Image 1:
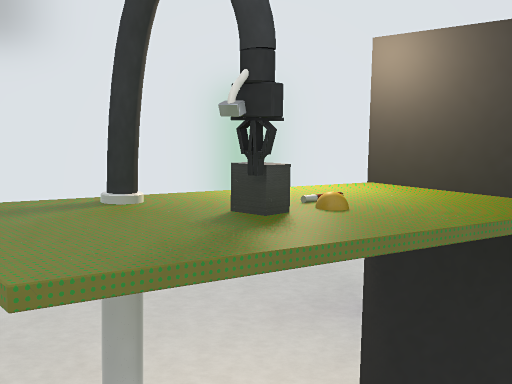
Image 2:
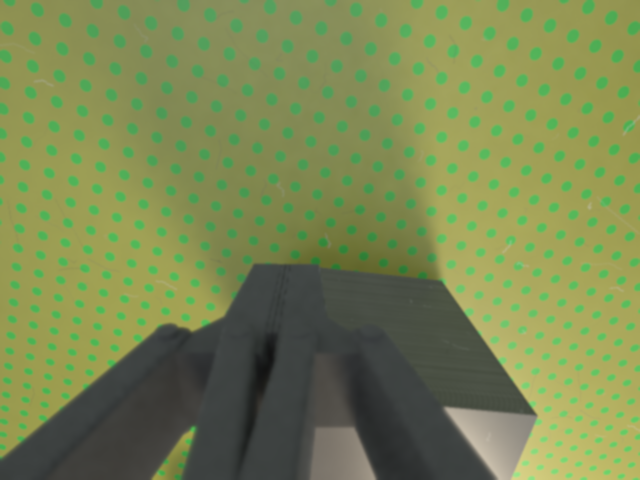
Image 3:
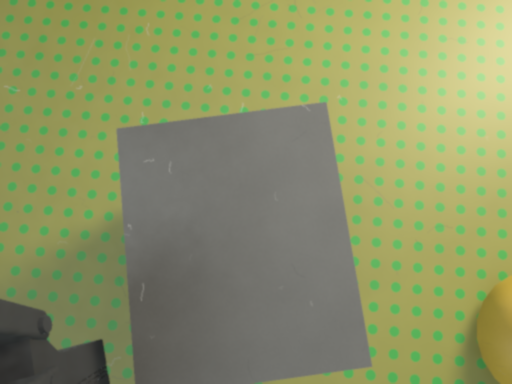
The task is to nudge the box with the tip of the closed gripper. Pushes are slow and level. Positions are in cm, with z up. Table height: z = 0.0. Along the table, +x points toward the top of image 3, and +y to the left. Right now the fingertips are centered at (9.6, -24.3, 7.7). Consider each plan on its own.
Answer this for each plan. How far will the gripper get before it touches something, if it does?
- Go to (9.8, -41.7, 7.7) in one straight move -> About 1.5 cm
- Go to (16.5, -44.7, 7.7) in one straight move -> About 1.5 cm
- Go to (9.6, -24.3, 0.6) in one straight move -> All the way
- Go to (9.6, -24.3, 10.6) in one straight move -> All the way
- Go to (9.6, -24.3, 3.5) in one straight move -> All the way
